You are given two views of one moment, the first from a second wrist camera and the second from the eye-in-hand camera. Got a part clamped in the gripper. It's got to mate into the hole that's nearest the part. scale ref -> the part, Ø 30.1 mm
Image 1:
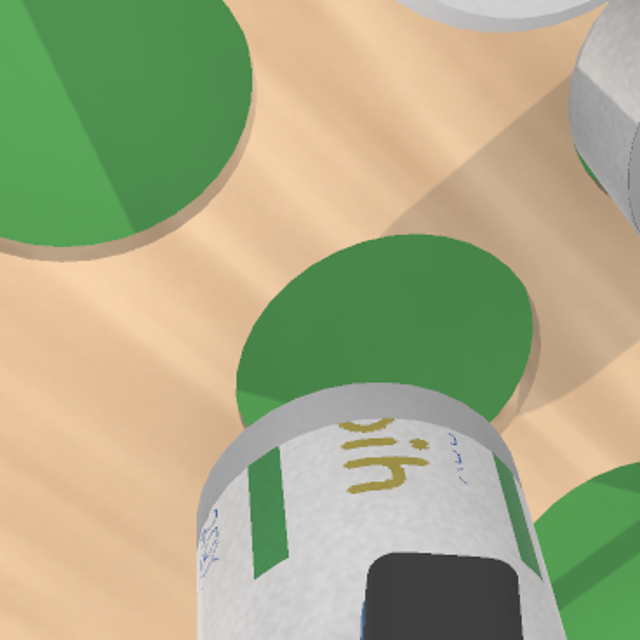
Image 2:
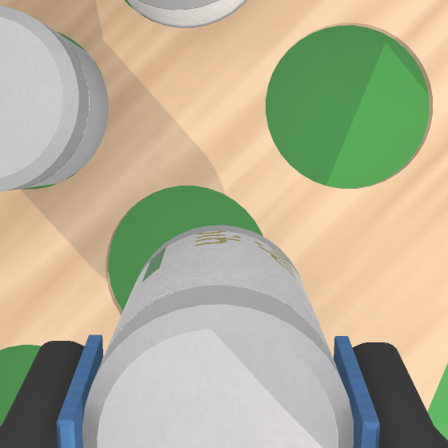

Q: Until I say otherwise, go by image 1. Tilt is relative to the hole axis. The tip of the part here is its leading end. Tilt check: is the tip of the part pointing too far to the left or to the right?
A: right
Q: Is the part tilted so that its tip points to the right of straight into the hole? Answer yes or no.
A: yes
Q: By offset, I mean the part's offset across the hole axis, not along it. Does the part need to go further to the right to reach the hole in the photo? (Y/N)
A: Y
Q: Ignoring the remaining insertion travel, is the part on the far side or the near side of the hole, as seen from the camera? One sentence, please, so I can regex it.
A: It is on the far side.
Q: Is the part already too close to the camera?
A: No
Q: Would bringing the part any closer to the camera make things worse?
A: No
